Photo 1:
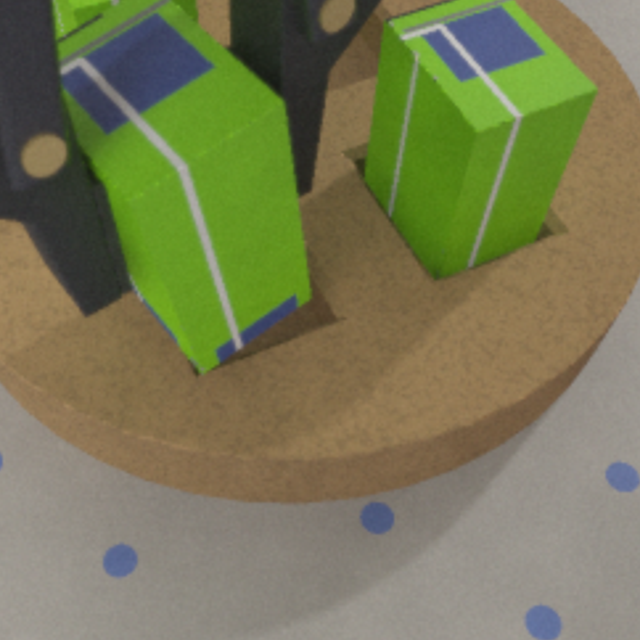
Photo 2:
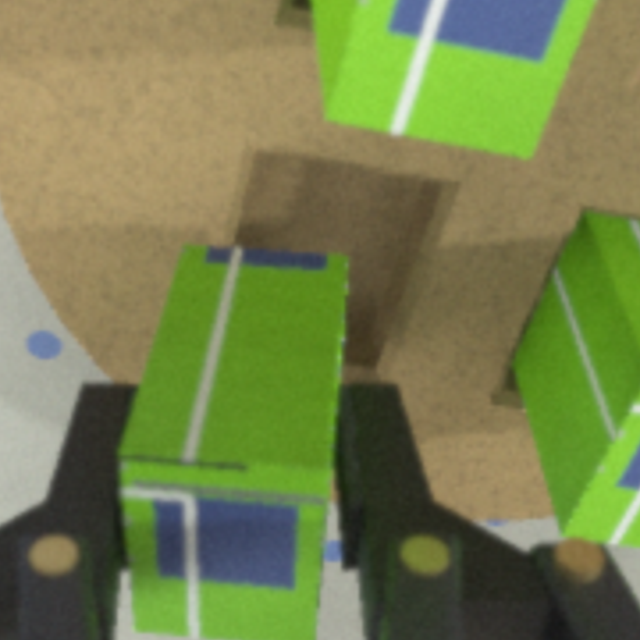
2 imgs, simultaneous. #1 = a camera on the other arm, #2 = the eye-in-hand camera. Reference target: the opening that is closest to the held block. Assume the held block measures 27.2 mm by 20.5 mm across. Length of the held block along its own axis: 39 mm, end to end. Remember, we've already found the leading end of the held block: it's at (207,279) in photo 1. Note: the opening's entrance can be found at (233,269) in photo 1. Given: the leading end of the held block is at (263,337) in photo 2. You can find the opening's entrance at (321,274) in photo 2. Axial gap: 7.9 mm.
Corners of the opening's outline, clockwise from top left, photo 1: (135,229), (261,186), (338,312), (201,365)
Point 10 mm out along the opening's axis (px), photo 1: (230,230)
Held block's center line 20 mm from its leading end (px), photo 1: (178,195)
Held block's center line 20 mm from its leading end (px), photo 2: (245,438)
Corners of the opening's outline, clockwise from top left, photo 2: (256,156), (444,191), (377,376), (209,349)
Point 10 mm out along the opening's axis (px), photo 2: (325,319)
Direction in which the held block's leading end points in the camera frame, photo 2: [0.13, -0.62, 0.78]
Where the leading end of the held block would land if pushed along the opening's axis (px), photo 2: (262,302)
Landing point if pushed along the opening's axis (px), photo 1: (211,309)

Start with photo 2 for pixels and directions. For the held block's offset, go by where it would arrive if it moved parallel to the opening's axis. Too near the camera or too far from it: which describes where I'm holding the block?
Too far from it.

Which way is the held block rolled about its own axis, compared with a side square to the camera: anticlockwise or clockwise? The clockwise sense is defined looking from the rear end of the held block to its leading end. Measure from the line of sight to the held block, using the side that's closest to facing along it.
Anticlockwise

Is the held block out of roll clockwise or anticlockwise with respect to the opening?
Anticlockwise

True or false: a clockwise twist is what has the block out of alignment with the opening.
False

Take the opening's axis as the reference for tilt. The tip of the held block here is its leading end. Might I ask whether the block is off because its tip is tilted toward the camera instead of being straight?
No

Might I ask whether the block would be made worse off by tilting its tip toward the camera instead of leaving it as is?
No

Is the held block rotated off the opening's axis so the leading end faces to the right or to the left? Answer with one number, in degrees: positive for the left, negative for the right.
-7

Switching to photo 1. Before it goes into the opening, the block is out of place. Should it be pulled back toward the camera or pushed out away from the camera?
Pushed out

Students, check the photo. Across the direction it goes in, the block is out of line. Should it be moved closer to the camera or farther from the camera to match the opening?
Farther
